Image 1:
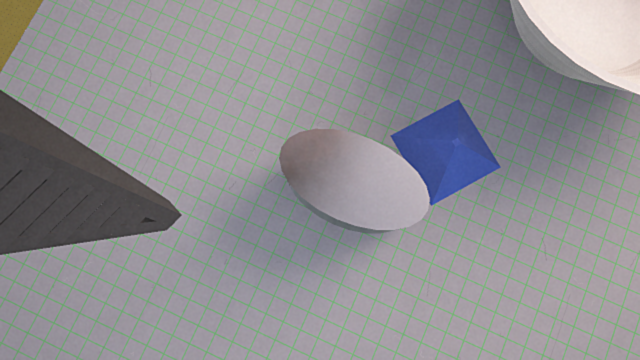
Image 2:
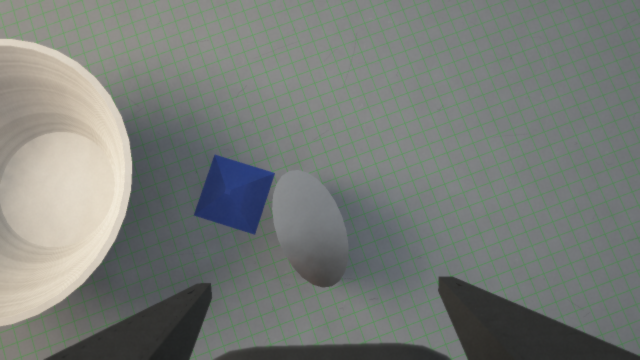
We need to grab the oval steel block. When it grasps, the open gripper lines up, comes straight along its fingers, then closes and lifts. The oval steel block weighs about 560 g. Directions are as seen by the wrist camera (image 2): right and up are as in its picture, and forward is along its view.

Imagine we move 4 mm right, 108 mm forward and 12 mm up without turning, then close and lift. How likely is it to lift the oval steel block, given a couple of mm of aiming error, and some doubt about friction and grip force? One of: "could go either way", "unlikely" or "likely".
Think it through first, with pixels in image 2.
Open fingertips: [266, 220] and [393, 216]
Their height above the table: 13 mm
Way in: clear.
The fingers overlap it by 30 mm from their tips.
Width at the pads: 36 mm
Once gripped, the pads press on it head-on.
Weight: about 560 g
Center of mass: [311, 227]
The pads can hold that.
Answer: likely

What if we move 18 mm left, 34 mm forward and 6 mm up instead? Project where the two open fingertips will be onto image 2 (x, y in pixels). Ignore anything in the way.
[189, 253] and [370, 248]

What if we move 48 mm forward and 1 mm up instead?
[239, 258] and [407, 253]

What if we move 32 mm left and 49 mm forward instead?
[168, 260] and [334, 255]

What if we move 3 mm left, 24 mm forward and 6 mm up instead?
[219, 259] and [412, 253]
